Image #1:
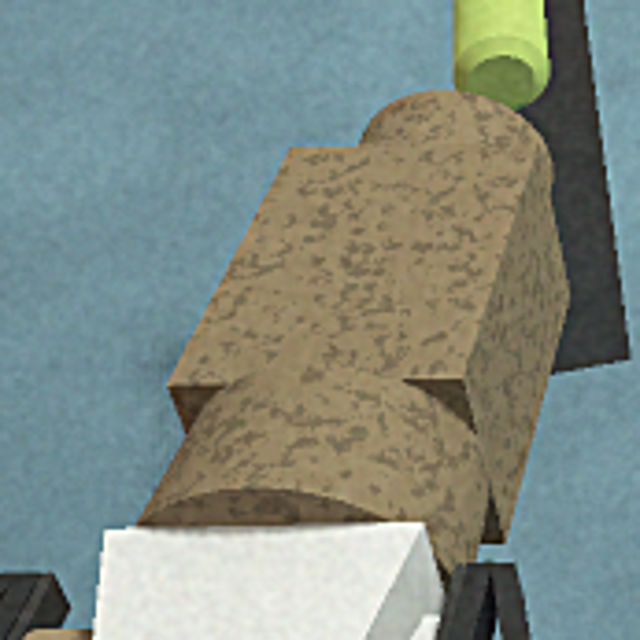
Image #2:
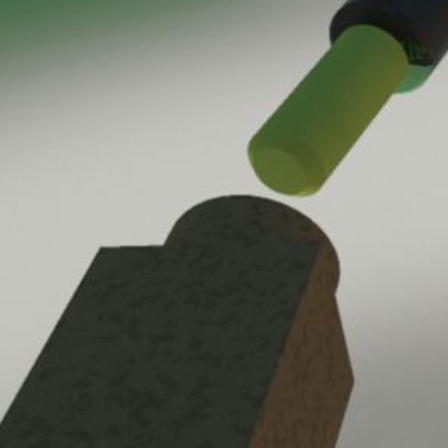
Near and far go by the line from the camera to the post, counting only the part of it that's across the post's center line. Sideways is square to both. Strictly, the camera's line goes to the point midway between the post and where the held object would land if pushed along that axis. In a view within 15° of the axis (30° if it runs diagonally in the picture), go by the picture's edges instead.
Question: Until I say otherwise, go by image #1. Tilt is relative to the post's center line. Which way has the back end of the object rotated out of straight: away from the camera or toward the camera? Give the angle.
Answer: Away from the camera, 3.5°

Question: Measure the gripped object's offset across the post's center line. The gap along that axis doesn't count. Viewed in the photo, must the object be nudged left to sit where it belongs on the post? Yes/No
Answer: No

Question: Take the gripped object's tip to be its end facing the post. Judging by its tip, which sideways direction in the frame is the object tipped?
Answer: Right

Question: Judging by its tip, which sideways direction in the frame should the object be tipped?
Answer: Left

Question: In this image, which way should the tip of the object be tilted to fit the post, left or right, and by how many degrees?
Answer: Left, 14.2 degrees
